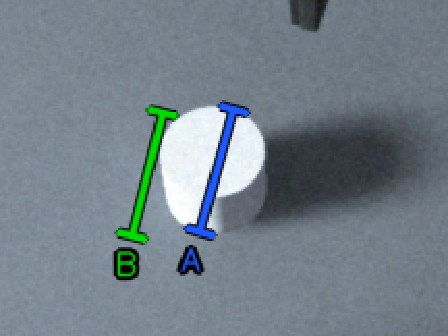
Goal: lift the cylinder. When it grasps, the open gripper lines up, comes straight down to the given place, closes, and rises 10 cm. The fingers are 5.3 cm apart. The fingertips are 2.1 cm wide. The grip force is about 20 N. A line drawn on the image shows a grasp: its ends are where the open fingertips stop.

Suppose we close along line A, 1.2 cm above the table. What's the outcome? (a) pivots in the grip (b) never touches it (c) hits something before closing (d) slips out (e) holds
e
